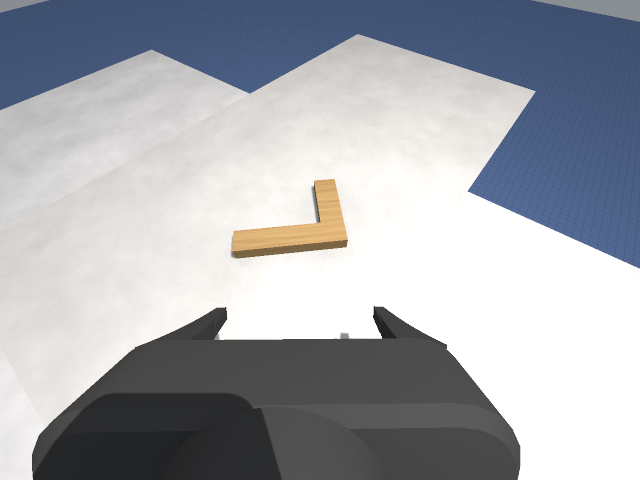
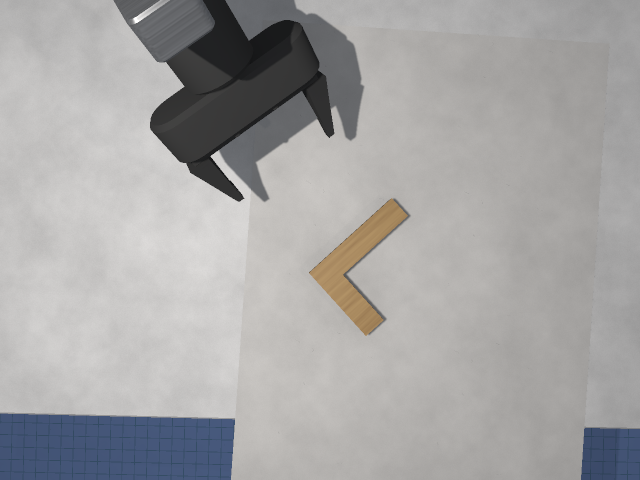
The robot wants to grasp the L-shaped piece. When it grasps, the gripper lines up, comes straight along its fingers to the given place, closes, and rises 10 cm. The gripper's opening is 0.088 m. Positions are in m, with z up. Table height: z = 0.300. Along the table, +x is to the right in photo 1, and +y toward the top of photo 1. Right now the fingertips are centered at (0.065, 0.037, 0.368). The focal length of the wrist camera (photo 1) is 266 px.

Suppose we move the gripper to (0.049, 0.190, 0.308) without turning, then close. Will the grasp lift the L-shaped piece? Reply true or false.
false
